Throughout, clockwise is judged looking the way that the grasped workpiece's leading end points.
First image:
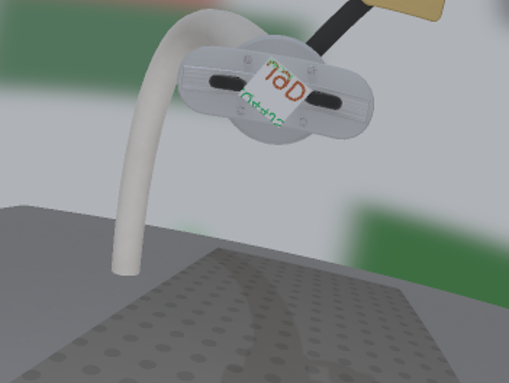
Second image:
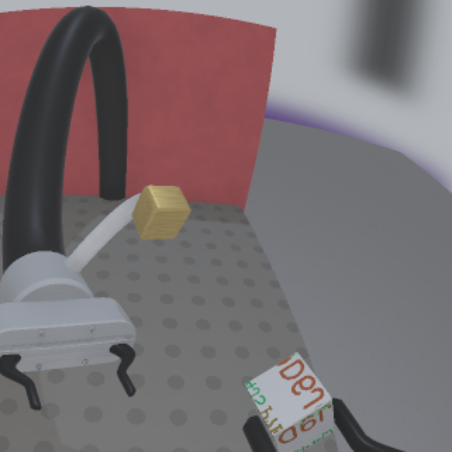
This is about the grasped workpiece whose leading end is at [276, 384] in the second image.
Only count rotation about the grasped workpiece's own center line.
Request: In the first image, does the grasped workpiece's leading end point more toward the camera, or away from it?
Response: Toward
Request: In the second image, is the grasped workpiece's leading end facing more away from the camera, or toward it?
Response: Away
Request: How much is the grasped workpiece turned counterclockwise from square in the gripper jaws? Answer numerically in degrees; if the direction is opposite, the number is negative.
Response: +31.0
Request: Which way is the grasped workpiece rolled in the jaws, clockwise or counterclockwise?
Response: Counterclockwise
